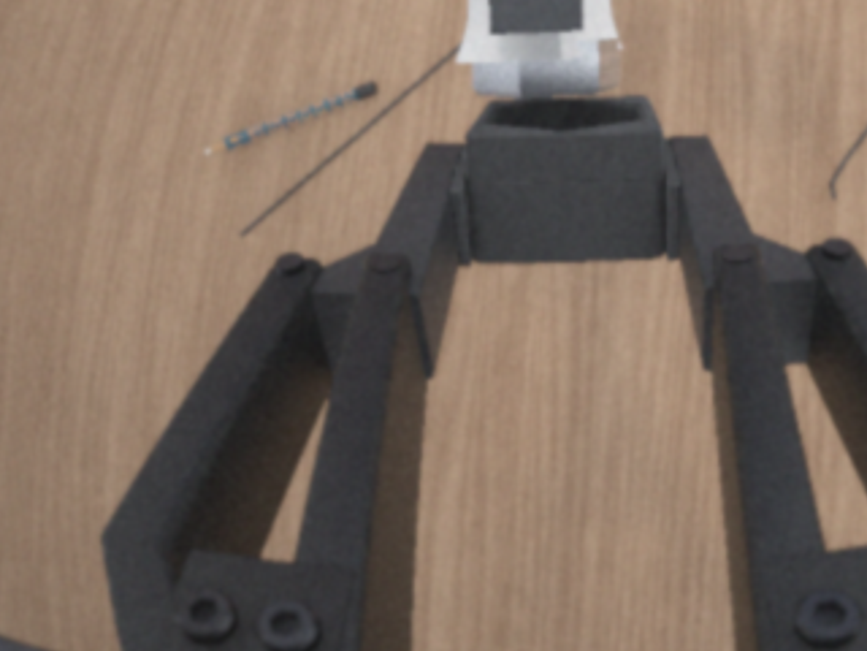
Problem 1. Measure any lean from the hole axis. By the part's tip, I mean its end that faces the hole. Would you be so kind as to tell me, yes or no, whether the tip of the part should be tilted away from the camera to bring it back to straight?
Yes
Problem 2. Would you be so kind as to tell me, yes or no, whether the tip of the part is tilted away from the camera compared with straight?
No
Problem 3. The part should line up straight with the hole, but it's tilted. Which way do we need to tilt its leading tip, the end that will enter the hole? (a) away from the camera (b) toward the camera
a
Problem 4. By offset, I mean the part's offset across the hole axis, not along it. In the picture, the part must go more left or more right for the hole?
More right
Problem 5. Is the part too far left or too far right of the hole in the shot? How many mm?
Left, 3 mm
